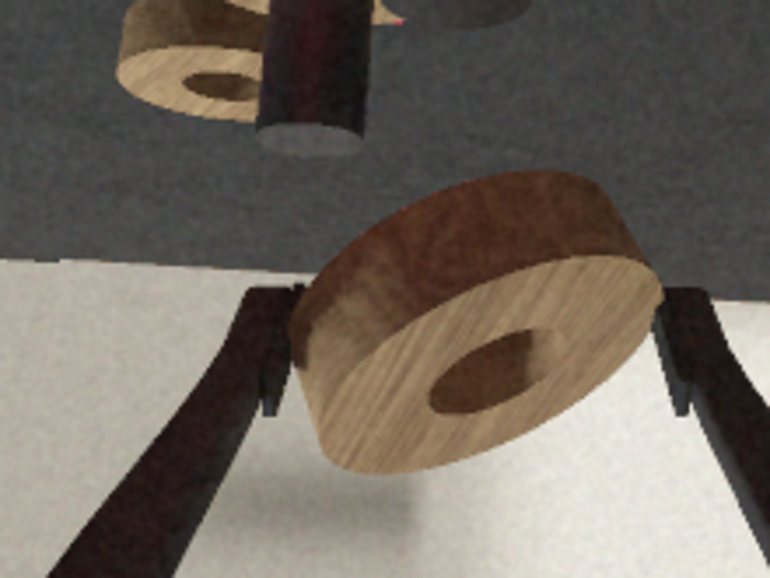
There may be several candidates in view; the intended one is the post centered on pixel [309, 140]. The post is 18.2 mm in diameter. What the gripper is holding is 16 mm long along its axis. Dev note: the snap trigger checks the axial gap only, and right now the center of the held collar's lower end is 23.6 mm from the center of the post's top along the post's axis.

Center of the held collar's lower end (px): x=458, y=285
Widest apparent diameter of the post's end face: 110 px
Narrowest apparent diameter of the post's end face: 32 px
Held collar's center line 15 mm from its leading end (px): x=495, y=365
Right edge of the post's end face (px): x=364, y=143
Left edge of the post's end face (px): x=254, y=138
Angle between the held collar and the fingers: 37.9°
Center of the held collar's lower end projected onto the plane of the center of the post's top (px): x=463, y=144
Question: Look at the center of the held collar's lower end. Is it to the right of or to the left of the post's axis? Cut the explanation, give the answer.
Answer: Right
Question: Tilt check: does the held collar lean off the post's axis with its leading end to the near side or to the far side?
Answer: Far side
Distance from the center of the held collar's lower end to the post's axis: 25.7 mm
